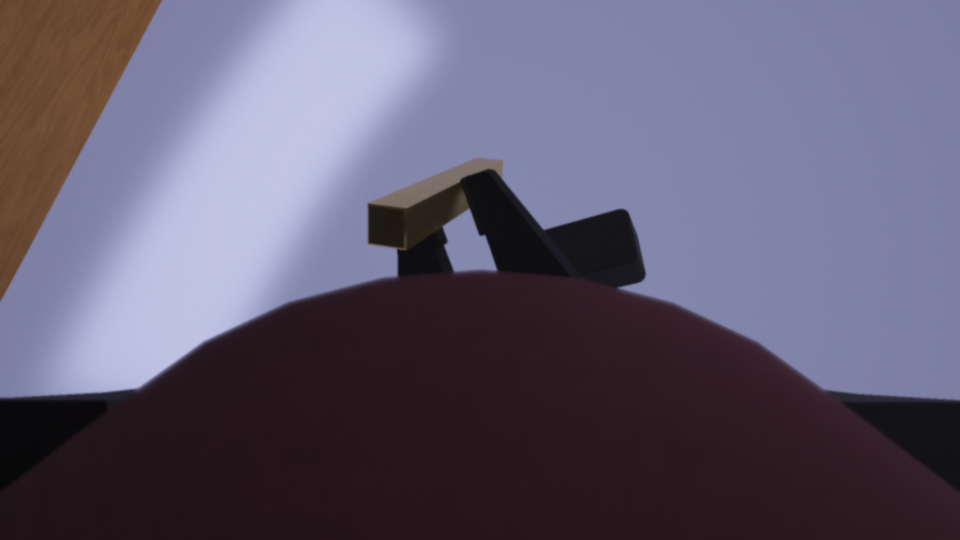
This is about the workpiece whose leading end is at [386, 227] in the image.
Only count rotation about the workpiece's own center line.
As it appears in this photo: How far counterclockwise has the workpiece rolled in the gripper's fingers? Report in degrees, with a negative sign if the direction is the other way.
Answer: -23
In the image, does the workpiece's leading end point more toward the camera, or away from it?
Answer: toward
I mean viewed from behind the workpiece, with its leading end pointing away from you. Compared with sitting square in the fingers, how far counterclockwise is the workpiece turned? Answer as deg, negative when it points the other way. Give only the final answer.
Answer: 23
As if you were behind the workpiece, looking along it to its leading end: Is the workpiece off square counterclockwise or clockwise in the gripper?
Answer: counterclockwise
